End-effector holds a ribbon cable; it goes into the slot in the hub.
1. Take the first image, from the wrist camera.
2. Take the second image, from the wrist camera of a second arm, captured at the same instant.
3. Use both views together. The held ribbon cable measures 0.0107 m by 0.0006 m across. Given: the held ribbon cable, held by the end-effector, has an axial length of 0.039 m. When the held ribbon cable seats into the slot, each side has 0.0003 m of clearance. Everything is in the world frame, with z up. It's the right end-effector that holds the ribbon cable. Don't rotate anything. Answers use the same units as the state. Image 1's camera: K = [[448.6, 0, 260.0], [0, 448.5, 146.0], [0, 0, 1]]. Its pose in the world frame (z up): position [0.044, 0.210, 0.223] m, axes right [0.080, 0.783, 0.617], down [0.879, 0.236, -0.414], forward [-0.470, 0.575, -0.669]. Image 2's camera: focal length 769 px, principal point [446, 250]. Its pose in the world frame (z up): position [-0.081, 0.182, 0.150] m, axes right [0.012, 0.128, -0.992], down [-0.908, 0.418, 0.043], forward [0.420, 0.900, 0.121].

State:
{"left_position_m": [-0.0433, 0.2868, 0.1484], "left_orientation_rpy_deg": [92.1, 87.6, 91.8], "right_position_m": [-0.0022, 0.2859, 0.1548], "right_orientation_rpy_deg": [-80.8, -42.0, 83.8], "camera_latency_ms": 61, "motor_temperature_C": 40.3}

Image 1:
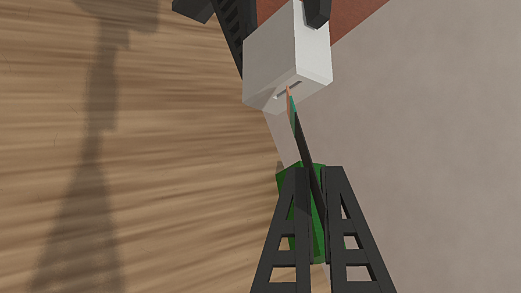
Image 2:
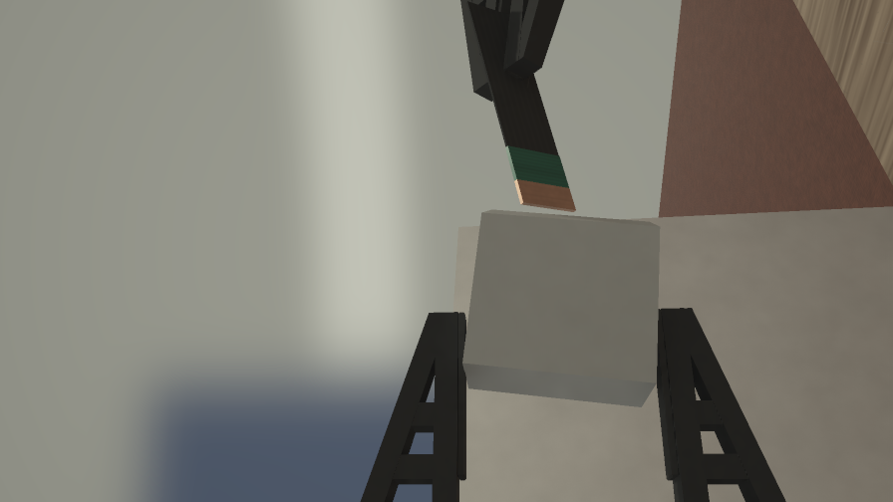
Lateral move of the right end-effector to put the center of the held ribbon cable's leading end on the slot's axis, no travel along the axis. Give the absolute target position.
[-0.0022, 0.2860, 0.1548]
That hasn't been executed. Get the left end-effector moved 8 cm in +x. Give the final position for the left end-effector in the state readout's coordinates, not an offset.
[0.0367, 0.2868, 0.1484]
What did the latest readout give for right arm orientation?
[-80.8, -42.0, 83.8]
